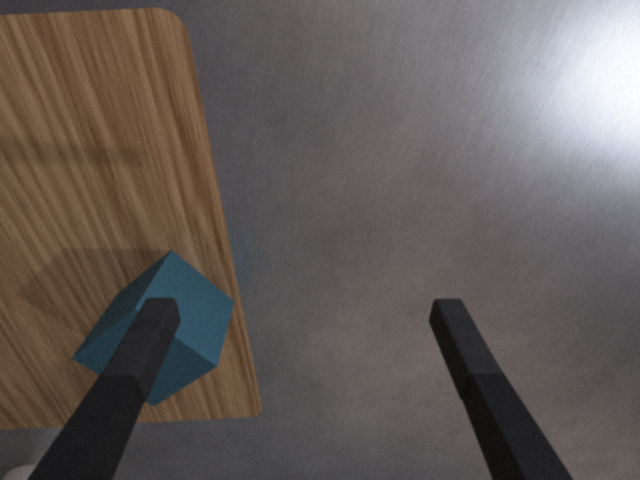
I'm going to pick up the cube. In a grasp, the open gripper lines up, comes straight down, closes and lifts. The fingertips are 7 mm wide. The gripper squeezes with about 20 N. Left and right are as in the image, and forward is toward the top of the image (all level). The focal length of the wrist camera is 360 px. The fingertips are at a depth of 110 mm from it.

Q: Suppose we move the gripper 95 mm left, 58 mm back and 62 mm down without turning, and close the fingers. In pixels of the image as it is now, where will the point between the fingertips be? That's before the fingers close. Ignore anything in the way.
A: [130, 318]

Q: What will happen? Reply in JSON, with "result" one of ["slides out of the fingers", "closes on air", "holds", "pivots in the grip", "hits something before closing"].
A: {"result": "closes on air"}
